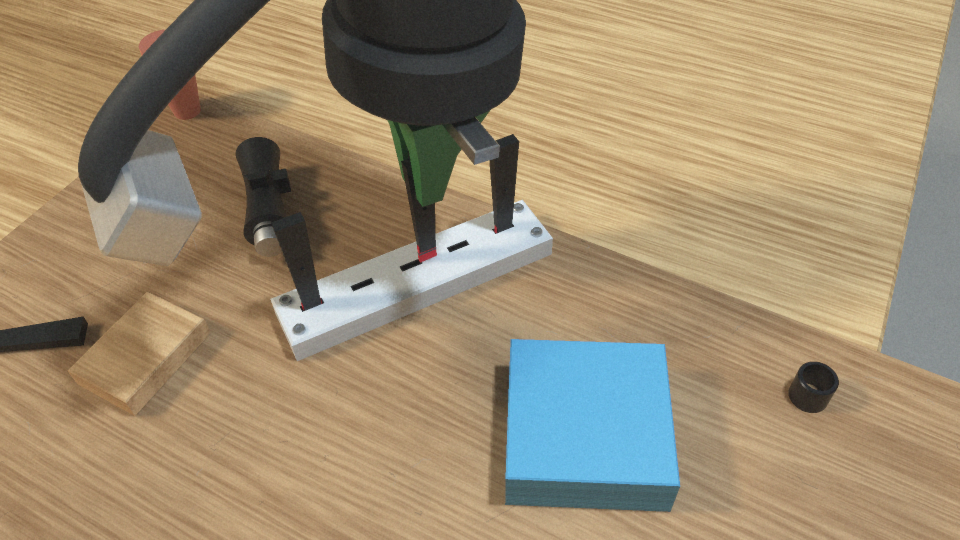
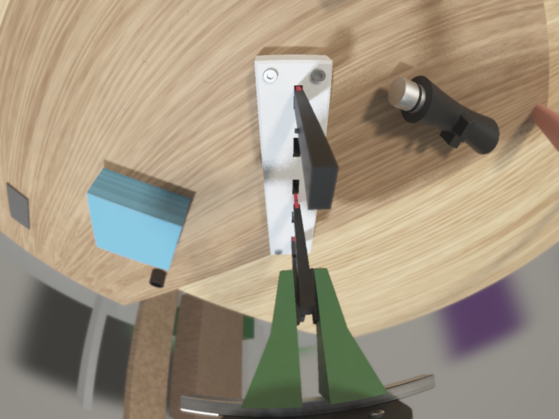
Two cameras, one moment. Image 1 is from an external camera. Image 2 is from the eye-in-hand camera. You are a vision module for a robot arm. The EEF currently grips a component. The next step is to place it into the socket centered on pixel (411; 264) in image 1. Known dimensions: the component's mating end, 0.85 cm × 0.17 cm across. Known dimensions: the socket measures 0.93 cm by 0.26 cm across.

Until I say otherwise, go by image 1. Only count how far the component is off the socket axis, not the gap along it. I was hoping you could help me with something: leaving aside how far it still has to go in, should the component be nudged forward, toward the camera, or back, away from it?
forward

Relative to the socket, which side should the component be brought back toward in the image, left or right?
Left

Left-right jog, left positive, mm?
8 mm
